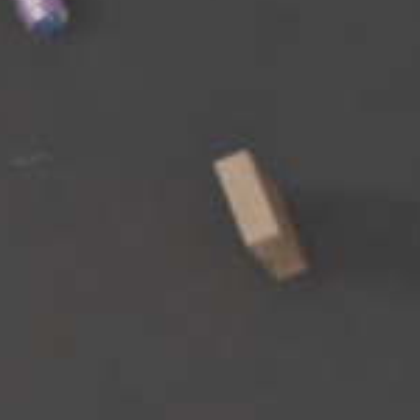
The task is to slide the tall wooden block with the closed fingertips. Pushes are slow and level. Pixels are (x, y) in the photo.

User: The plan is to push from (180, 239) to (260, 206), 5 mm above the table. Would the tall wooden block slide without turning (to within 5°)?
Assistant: No
